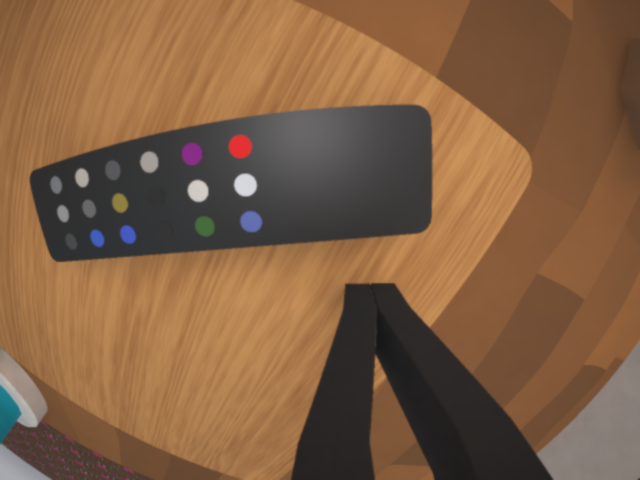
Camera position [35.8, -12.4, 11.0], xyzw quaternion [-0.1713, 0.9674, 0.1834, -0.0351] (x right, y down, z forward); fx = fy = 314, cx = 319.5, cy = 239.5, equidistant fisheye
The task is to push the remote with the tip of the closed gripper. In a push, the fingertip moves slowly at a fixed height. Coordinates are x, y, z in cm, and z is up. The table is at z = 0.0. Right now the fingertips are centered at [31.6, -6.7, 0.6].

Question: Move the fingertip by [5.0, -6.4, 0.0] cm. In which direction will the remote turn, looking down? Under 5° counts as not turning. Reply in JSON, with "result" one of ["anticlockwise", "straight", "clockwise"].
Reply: {"result": "anticlockwise"}
